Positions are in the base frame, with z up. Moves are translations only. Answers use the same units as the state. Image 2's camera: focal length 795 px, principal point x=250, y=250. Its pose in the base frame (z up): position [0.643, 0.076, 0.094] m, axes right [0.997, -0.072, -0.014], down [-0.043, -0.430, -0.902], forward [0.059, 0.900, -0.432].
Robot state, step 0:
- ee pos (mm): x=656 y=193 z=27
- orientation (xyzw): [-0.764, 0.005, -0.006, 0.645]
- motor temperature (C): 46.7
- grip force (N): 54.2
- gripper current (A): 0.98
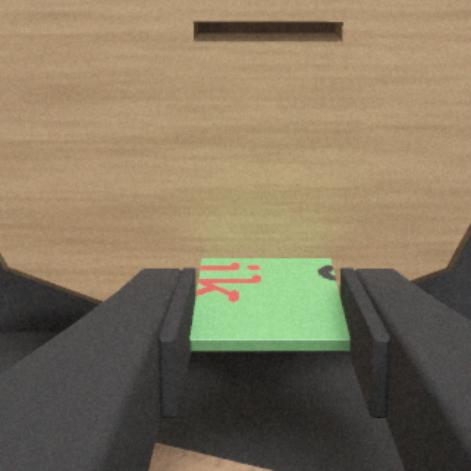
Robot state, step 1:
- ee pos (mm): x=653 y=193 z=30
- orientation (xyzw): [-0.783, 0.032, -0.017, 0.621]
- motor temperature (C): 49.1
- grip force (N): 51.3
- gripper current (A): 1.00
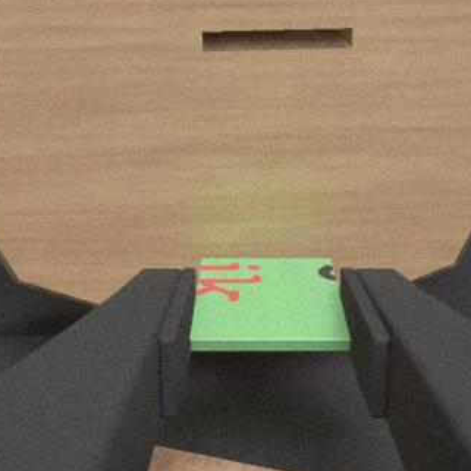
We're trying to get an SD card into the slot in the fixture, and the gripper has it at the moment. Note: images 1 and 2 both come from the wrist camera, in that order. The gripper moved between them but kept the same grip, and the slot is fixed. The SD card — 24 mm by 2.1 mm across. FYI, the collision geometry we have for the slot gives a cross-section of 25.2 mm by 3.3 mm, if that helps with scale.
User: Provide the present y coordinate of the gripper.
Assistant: 193

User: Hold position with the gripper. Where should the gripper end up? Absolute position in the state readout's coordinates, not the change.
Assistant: x=653 y=193 z=30

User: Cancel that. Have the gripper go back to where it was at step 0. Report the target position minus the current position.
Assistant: x=3 y=0 z=-3
